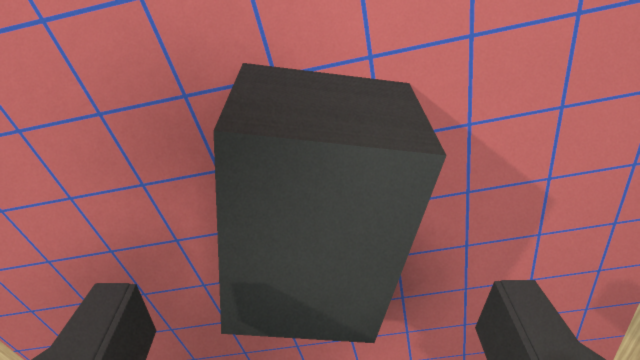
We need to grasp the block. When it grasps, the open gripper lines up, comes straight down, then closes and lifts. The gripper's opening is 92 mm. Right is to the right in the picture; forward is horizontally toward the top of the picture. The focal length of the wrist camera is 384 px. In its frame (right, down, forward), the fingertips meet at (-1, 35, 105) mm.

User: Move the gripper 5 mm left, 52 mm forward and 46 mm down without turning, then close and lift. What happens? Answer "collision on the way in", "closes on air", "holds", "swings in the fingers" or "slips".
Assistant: slips

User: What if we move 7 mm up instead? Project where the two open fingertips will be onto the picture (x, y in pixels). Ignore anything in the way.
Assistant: (138, 331) and (493, 327)

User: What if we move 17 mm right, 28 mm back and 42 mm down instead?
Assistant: (243, 259) and (469, 258)

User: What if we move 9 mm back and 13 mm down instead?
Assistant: (170, 289) and (460, 287)

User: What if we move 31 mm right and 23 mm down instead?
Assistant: (267, 246) and (552, 244)
